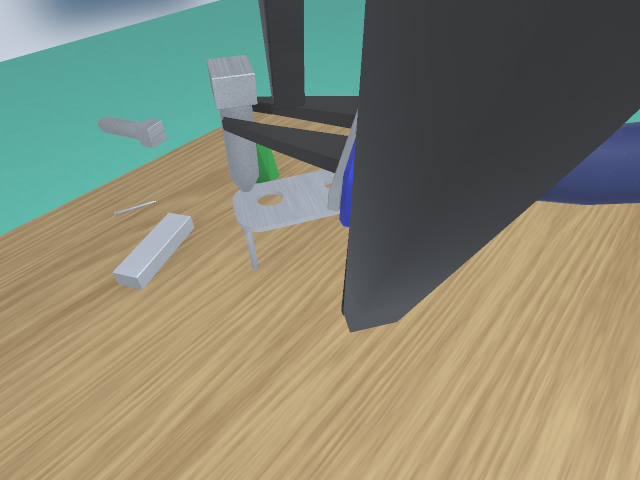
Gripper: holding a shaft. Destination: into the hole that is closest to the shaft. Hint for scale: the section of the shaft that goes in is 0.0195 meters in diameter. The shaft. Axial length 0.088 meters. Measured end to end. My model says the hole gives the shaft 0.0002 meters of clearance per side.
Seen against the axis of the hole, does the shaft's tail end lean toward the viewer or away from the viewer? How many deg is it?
8.2 deg toward
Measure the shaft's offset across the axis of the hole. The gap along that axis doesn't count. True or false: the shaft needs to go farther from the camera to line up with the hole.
True
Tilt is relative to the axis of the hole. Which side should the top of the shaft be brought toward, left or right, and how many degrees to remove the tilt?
Left, 3.1°
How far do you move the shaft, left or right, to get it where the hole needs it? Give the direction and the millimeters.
15 mm right
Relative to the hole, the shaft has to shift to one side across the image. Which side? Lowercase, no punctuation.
right
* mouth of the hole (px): (269, 197)
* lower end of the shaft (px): (246, 187)
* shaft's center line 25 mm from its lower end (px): (242, 159)
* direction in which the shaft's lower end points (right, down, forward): [-0.02, 0.66, 0.75]
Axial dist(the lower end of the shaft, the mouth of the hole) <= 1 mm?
no
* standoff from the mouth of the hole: 15 mm
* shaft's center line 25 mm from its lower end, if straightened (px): (240, 156)
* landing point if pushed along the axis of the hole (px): (249, 204)
